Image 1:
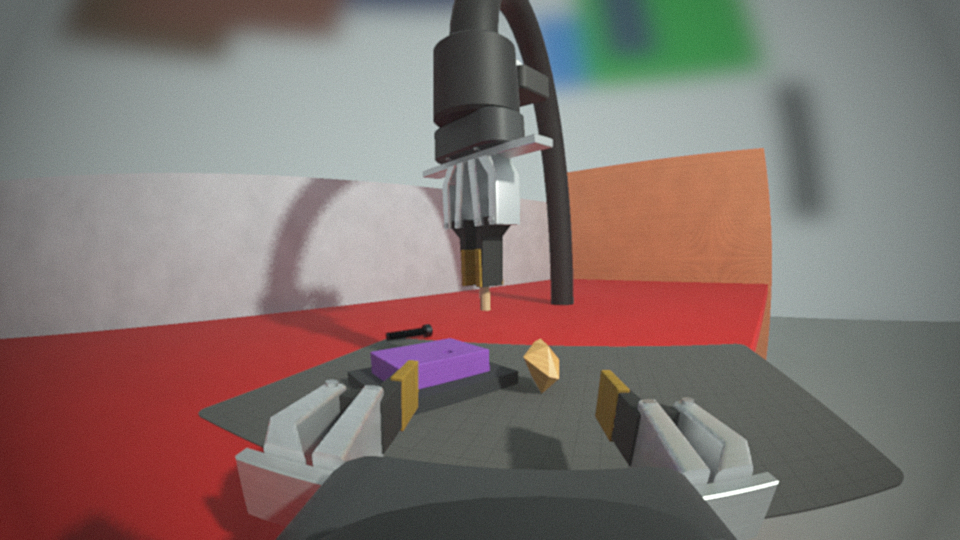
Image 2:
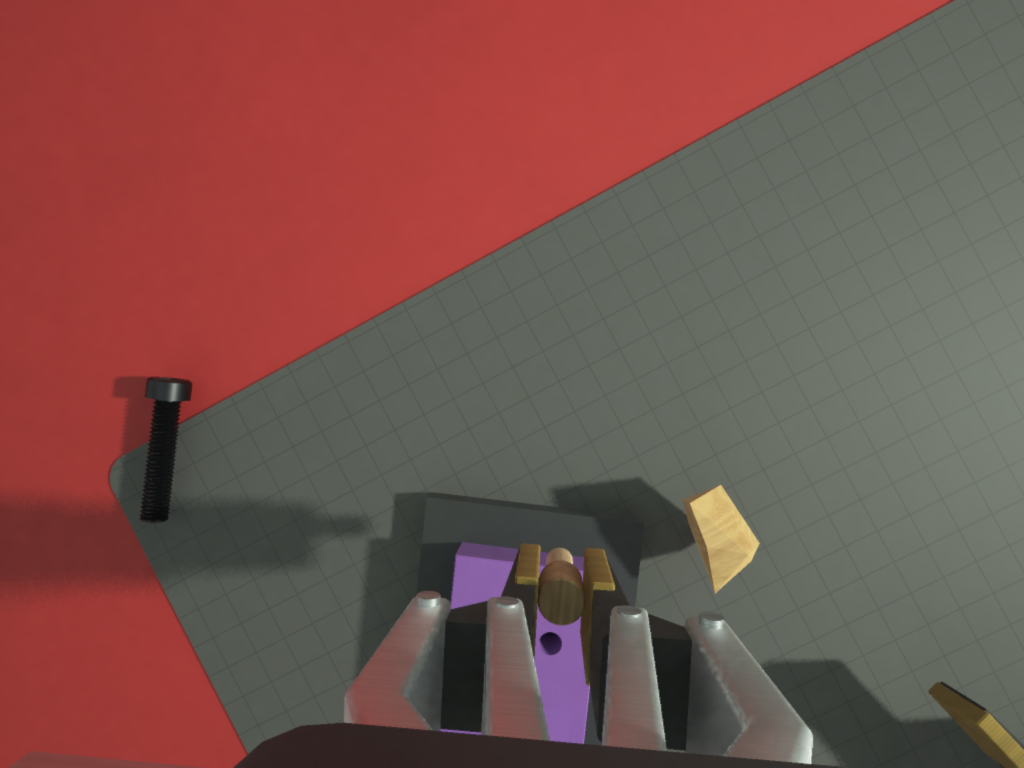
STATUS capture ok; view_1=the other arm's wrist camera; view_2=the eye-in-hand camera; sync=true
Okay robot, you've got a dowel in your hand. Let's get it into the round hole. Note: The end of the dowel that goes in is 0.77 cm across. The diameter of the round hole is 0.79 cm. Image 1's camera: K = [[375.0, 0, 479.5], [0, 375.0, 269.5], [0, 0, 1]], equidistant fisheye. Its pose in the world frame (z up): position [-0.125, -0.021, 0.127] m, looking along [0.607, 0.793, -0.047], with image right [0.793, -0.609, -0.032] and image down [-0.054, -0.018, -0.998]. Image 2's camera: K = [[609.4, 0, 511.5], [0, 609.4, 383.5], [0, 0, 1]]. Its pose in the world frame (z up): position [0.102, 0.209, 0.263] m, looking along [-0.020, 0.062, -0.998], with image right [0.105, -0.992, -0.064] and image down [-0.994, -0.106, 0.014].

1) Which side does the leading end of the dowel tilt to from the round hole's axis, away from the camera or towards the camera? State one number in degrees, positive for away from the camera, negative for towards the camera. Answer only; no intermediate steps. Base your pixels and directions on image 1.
0
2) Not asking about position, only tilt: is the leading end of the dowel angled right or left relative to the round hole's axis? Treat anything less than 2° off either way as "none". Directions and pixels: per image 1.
none
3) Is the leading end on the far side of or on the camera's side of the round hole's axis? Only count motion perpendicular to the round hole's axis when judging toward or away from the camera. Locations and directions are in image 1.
Far side
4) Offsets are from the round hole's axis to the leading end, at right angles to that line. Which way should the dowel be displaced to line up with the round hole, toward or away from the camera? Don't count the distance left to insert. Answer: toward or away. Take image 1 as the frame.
toward
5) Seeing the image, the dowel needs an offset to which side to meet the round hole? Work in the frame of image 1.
The left
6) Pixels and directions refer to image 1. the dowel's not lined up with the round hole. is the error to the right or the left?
to the right
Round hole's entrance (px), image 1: [447, 351]
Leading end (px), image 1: [485, 309]
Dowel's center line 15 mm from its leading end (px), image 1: [484, 290]
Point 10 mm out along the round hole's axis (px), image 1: [446, 338]
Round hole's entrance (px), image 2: [550, 643]
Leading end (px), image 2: [559, 560]
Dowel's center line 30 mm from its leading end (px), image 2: [561, 597]
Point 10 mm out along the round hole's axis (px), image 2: [550, 657]
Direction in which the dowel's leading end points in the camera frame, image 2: [0.06, -0.01, 1.00]
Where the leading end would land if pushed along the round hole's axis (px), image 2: [558, 537]
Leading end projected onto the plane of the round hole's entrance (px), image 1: [486, 343]
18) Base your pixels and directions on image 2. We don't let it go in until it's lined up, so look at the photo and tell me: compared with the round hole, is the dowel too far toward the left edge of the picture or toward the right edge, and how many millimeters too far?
Toward the right edge, 3.4 mm
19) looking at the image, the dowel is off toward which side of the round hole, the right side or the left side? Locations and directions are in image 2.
the right side
